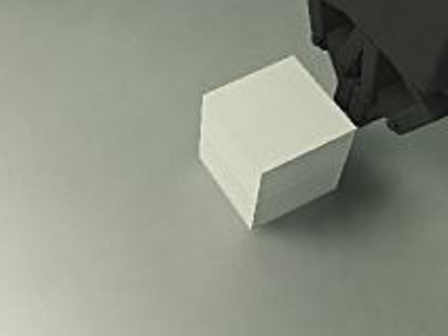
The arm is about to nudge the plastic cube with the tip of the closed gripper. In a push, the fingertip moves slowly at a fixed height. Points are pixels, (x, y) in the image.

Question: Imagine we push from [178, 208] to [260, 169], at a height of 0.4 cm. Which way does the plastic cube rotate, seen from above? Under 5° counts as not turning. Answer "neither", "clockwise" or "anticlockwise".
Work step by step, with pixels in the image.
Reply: In the image, it goes mostly right.
The center of mass is at [271, 143]. Projected to the push's height, it's at [267, 166].
The push's line passes through the center of mass.
Pushing right, through the center of mass, slides it with almost no turn.
Answer: neither
